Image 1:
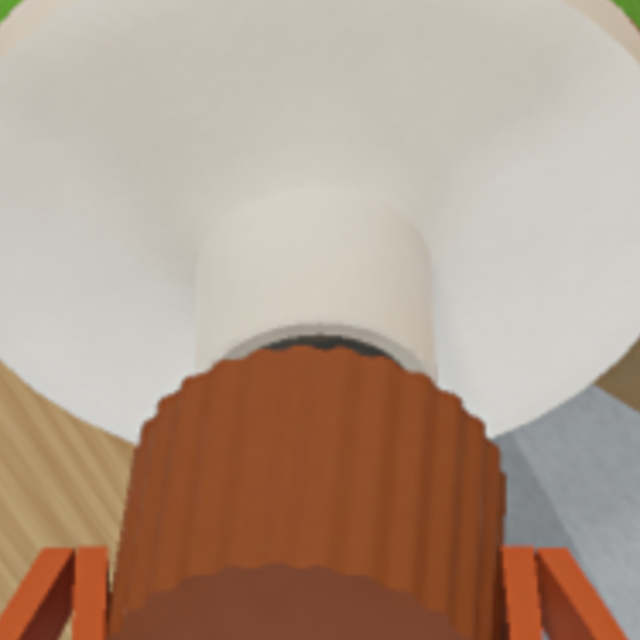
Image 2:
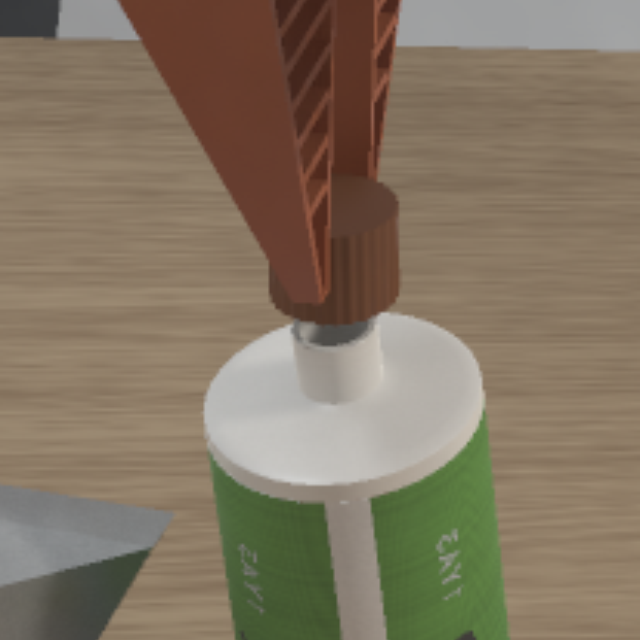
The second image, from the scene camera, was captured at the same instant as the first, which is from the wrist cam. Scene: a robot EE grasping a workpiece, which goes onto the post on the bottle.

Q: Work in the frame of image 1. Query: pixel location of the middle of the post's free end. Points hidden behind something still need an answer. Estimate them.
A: [317, 401]

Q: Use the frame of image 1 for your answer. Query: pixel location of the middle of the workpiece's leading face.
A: [319, 479]

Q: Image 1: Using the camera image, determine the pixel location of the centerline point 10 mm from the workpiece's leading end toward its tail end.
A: [303, 632]

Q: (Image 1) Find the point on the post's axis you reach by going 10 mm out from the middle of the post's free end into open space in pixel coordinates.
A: [321, 554]

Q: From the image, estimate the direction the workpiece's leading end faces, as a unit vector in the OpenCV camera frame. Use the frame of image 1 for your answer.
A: [0.10, -0.71, 0.70]

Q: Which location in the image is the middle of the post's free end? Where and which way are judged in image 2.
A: [334, 324]

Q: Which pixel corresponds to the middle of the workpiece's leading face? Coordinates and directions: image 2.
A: [334, 291]

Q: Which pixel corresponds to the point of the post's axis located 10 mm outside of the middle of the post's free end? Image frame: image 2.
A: [326, 266]

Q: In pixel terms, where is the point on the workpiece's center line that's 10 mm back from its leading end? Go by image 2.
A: [333, 229]

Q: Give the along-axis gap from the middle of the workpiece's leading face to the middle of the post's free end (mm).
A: 5.8 mm

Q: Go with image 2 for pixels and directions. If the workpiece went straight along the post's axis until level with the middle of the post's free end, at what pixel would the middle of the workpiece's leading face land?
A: [338, 324]

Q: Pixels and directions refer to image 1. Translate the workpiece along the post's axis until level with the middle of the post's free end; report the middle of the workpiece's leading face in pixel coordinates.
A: [316, 392]

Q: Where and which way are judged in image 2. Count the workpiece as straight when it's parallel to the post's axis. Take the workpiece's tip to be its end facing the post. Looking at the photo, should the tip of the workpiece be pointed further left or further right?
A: It should be pointed further right.

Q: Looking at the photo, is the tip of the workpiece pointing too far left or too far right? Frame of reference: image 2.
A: It's pointing too far left.

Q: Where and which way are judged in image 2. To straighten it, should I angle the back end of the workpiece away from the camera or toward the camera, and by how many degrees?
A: Toward the camera, 4 degrees

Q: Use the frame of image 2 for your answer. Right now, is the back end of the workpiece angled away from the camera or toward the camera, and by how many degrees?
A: Away from the camera, 4 degrees

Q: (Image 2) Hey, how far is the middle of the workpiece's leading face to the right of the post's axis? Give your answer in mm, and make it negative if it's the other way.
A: 0.7

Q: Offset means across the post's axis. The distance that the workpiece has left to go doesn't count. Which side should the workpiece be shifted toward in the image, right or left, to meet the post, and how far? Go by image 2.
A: Left, 0.7 mm

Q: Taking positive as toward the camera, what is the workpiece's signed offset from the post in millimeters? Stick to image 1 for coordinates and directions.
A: +0.7 mm

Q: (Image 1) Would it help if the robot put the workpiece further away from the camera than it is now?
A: Yes
